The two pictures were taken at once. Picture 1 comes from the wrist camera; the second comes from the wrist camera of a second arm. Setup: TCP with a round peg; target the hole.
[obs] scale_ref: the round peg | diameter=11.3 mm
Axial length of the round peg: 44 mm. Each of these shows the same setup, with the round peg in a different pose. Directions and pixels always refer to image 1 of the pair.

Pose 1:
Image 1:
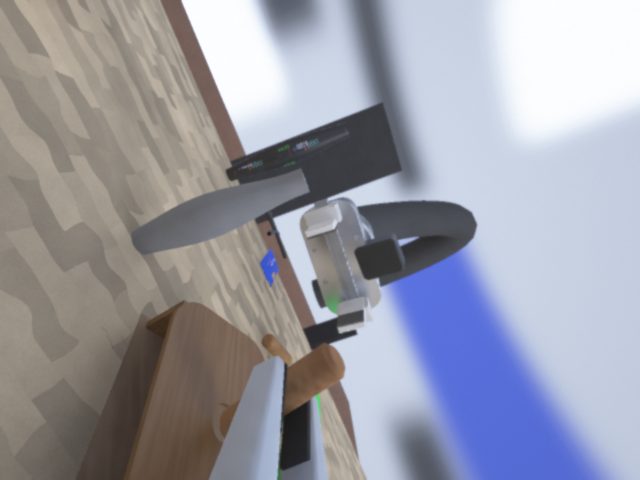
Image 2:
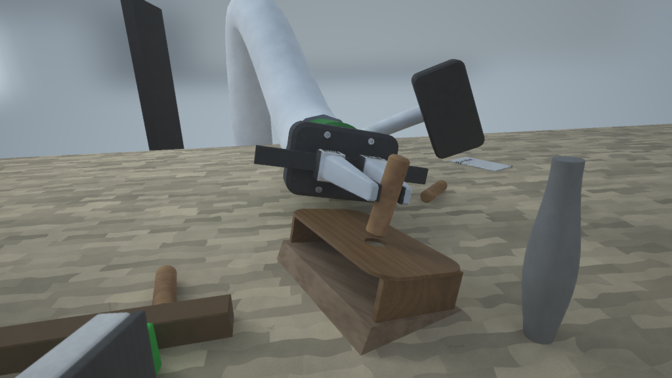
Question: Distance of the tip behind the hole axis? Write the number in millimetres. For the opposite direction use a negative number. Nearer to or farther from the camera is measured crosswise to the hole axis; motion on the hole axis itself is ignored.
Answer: -2.5
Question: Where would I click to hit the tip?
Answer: (229, 428)
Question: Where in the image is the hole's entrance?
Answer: (224, 422)
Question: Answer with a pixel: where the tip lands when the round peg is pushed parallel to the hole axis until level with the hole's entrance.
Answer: (221, 431)
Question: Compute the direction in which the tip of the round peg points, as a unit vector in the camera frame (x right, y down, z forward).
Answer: [-0.79, 0.59, 0.16]
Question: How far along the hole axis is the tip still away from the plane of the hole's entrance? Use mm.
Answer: 3.2 mm

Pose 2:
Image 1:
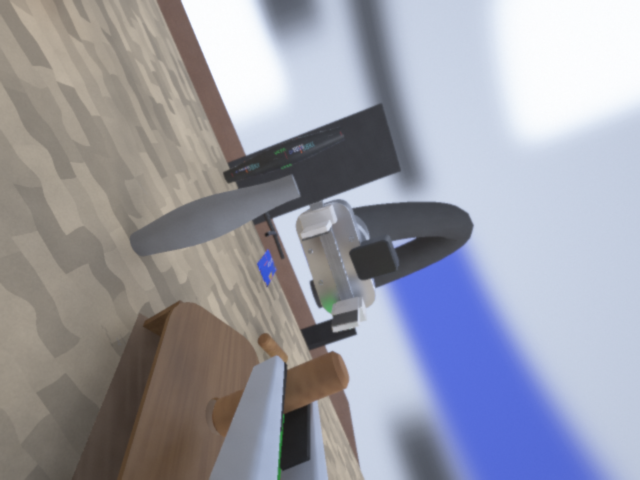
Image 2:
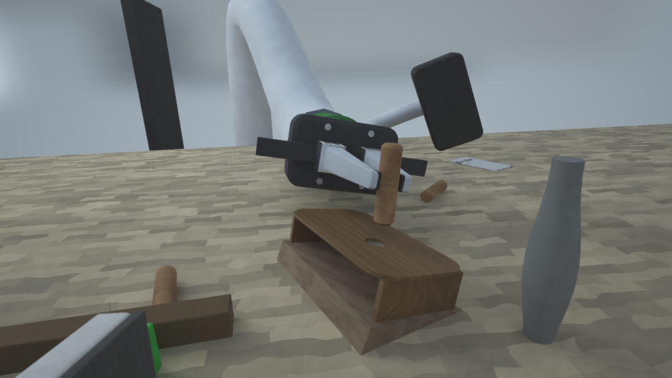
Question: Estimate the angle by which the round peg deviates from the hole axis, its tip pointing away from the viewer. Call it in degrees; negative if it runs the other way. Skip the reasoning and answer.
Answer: -6
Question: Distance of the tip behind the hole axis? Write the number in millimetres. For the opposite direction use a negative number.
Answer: -9.8
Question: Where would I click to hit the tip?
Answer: (219, 418)
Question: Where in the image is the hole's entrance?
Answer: (217, 415)
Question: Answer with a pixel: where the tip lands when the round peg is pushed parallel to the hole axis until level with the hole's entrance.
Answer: (199, 428)
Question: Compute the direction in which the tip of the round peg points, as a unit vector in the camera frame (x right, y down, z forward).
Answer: [-0.90, 0.43, 0.11]
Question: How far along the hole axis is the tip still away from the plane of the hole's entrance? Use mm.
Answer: 8.6 mm

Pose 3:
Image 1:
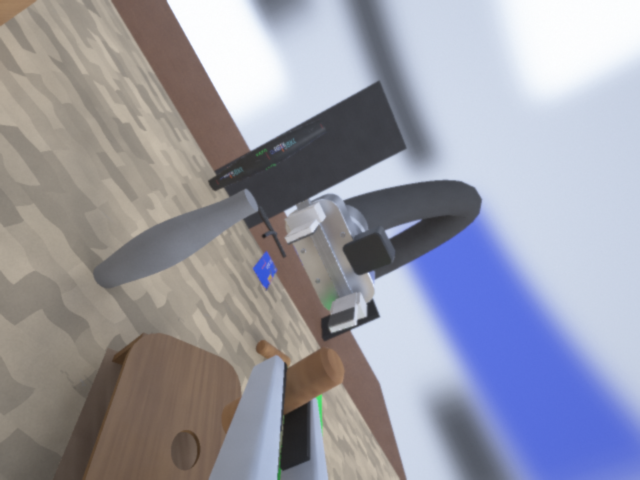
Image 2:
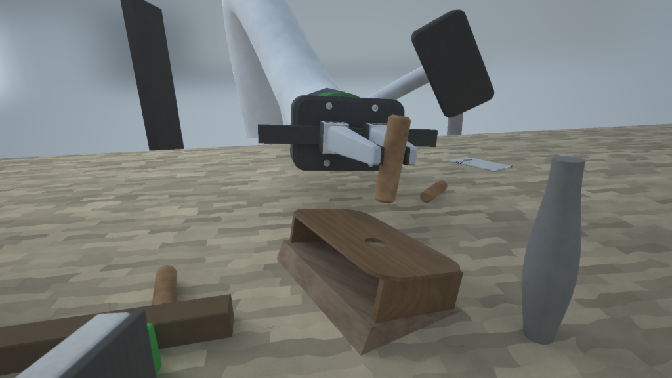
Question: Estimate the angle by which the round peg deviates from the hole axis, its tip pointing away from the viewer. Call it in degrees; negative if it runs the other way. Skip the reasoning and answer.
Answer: 0
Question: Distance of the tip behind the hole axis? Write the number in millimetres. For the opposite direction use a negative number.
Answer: +0.1
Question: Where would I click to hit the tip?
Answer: (231, 422)
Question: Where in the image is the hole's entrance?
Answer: (186, 449)
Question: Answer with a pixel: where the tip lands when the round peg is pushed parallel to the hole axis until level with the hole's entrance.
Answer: (186, 448)
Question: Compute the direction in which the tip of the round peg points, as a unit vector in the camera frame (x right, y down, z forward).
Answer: [-0.78, 0.57, 0.26]
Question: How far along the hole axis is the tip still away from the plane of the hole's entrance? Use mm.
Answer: 22.7 mm

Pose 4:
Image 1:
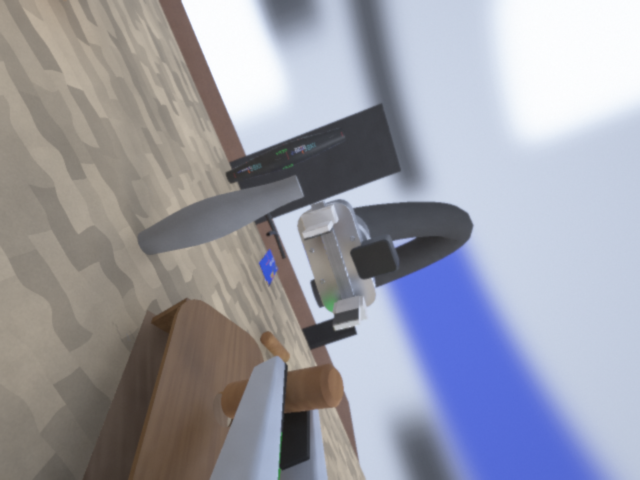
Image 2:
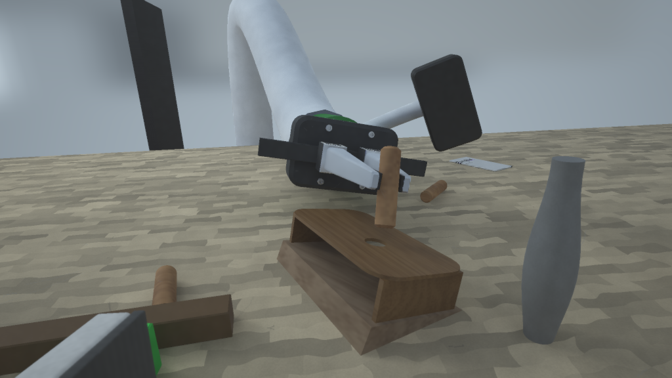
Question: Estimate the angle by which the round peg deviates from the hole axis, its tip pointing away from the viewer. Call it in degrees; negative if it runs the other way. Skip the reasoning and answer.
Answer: +13
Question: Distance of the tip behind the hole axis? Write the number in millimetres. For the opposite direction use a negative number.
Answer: -5.1
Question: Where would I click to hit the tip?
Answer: (231, 399)
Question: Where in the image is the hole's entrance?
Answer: (224, 408)
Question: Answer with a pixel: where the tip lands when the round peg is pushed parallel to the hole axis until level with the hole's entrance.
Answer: (214, 407)
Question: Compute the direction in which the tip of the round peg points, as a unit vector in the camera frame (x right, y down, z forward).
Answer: [-0.81, 0.36, 0.46]
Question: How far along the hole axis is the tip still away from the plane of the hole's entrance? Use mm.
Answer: 7.5 mm

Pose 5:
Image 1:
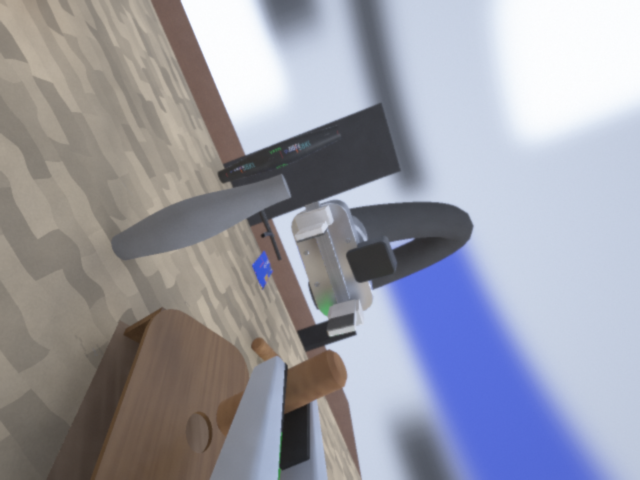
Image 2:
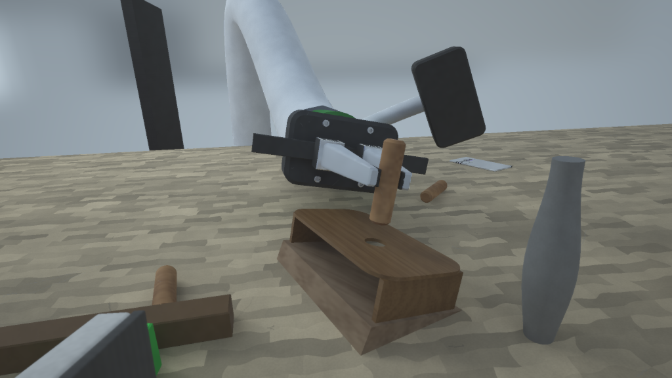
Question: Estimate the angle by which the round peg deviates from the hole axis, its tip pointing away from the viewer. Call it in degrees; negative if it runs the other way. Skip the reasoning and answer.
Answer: 0
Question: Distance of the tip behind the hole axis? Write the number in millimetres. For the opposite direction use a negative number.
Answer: 0.0
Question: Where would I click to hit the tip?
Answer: (225, 419)
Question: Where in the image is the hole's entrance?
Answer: (199, 431)
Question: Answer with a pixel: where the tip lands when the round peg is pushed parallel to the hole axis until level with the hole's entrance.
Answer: (199, 431)
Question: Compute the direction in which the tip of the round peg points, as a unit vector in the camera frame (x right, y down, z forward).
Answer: [-0.85, 0.49, 0.19]
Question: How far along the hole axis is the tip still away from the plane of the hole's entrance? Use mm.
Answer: 10.8 mm
